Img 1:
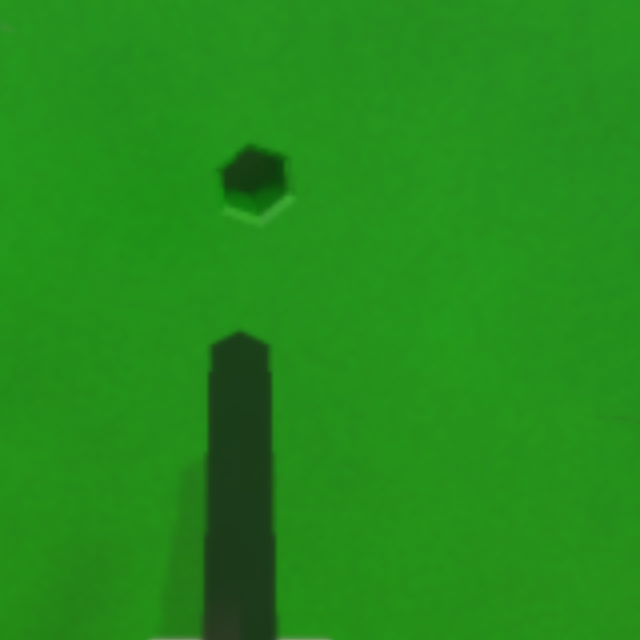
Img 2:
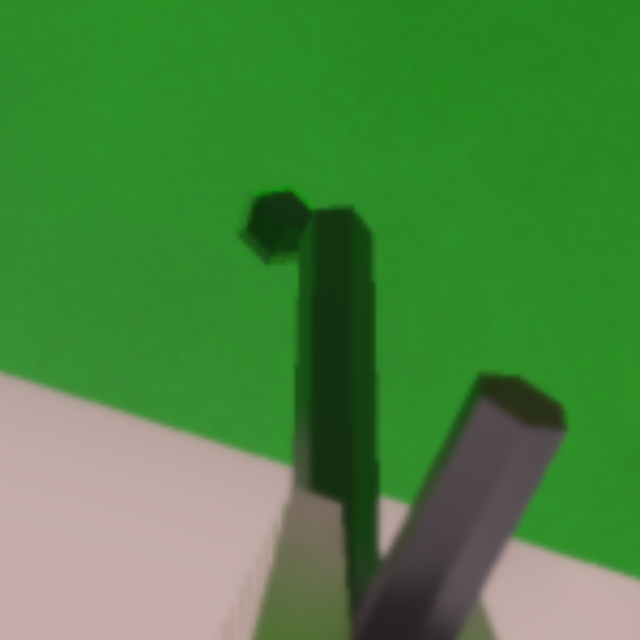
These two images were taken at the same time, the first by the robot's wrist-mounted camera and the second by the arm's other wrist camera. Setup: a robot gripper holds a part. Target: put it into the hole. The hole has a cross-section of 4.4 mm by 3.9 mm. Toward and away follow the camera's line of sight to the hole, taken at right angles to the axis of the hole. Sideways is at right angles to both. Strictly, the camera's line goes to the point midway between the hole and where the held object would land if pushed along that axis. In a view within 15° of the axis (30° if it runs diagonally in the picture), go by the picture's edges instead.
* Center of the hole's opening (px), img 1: (255, 185)
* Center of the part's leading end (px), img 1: (240, 359)
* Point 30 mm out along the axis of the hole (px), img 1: (343, 374)
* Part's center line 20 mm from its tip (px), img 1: (240, 522)
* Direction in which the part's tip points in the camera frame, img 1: [0.00, -0.36, 0.93]
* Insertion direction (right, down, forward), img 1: [-0.14, -0.32, 0.94]
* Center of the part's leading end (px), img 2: (336, 235)
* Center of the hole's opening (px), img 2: (280, 225)
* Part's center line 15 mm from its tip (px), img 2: (335, 362)
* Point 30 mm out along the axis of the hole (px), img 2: (180, 460)
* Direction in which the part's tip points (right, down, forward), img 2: [0.00, -0.36, 0.93]
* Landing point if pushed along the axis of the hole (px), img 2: (366, 154)
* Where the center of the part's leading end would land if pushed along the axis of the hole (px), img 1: (211, 285)
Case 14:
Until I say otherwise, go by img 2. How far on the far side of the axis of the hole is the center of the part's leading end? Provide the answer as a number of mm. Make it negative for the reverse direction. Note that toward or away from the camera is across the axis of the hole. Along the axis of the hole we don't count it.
-6.2
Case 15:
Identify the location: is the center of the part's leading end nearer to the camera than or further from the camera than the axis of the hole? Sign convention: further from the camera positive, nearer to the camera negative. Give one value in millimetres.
-6.2
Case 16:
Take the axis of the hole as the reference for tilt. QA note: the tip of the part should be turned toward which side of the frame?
Right
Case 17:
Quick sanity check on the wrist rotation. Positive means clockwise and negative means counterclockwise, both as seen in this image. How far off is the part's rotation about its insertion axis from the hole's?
8°
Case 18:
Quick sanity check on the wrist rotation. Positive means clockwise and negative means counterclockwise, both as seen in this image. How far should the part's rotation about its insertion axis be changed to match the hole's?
-8°
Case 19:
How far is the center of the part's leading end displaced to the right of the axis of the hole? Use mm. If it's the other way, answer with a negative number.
3.1
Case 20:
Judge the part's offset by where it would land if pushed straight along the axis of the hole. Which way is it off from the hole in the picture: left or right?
Right
